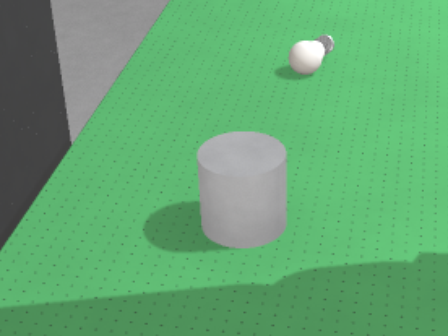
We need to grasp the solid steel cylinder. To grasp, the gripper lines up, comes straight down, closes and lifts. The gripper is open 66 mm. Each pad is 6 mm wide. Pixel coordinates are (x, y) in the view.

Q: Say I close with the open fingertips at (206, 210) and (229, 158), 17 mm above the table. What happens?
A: A finger hits the solid steel cylinder on the way in.
